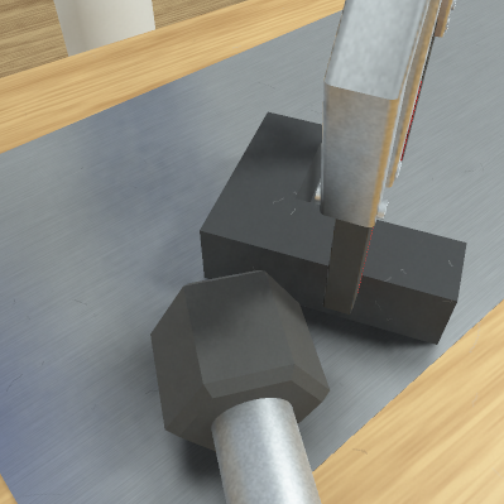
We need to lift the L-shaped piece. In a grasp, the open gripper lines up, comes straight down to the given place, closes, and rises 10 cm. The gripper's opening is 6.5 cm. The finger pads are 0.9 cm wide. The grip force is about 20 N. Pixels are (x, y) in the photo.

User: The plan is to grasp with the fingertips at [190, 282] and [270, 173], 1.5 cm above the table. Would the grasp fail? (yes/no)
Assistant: yes
